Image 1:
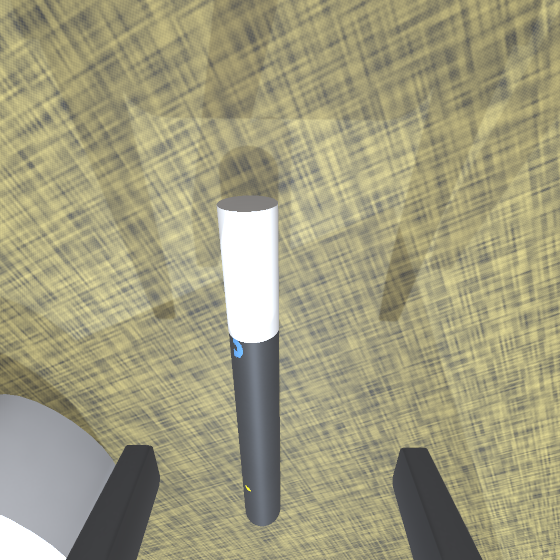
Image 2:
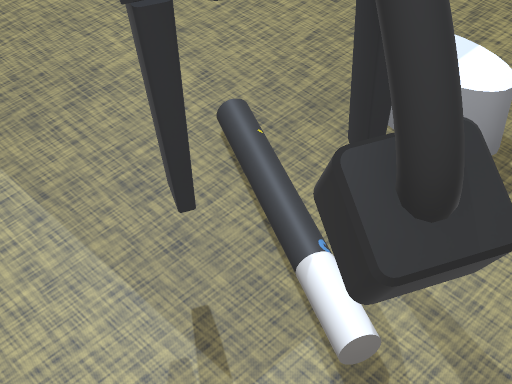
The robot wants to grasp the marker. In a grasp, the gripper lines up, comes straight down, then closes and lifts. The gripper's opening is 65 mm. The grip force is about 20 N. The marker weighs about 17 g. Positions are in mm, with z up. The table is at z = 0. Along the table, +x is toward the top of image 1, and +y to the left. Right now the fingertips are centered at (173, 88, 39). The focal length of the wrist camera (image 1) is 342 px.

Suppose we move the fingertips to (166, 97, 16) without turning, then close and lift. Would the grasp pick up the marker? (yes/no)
no

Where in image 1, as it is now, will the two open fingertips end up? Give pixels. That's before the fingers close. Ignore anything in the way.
(155, 412) and (346, 414)

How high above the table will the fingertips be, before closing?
16 mm

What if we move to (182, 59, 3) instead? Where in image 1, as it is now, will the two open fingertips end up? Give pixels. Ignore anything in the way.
(267, 350) and (451, 352)

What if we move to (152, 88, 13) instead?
(190, 432) and (368, 433)
